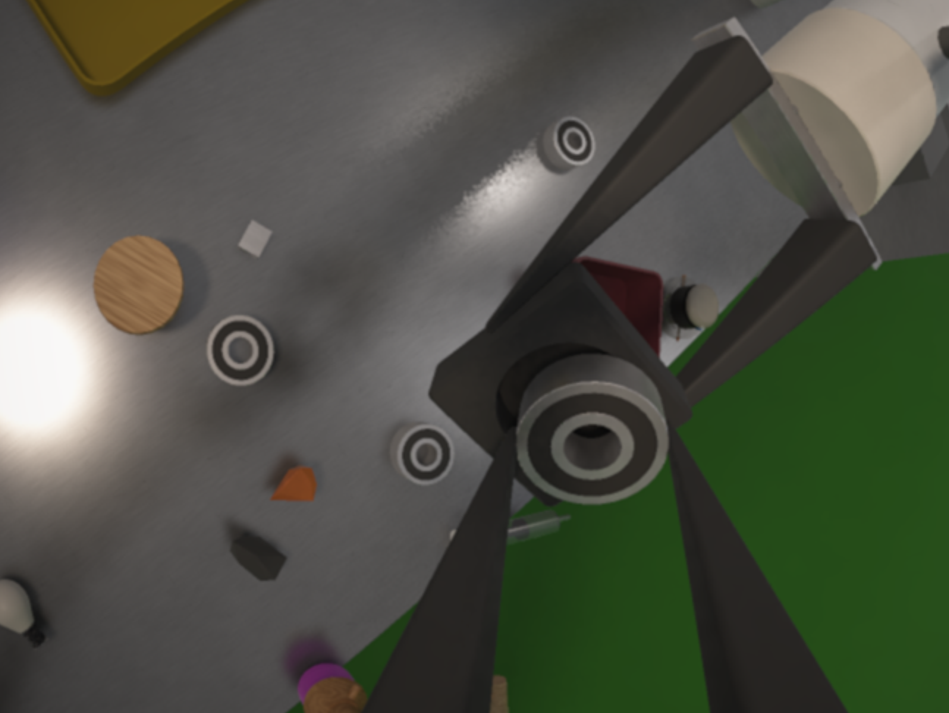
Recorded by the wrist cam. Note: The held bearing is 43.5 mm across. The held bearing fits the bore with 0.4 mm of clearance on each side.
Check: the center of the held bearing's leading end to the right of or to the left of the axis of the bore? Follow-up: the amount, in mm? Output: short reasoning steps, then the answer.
Leading end at (591, 416), bore at (567, 407)
Gap along the axis ≈ 2.5 mm
Pushed straight in, it lands at (590, 412)
Its miss has a component of 22.7 px to the right
Scale that way ≈ 3.26 px/mm
Offset = 22.7 / 3.26 = 7.0 mm
So: right, 7.0 mm

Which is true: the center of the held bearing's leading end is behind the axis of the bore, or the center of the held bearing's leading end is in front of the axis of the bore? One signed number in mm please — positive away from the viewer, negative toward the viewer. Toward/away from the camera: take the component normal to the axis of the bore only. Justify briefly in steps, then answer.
Leading end at (591, 416), bore at (567, 407)
Gap along the axis ≈ 2.5 mm
Pushed straight in, it lands at (590, 412)
Its miss has a component of 7.3 px away from the viewer
Scale that way ≈ 2.72 px/mm
Offset = 7.3 / 2.72 = 2.7 mm
So: 2.7

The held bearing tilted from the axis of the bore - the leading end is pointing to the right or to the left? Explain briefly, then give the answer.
Leading end at (591, 416)
10 mm back along its center line: (592, 435)
If it were straight, that would be at (593, 435)
The difference has a component of 1.9 px to the left
At about 3.44 px/mm, that's 1.9 / 3.44 = 0.6 mm
Its rear end leans asin(0.6 / 10) = 3° that way, so its leading end points to the right
So: right

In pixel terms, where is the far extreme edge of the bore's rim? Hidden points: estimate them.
(574, 463)

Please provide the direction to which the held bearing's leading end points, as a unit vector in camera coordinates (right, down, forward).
[-0.02, -0.36, 0.93]
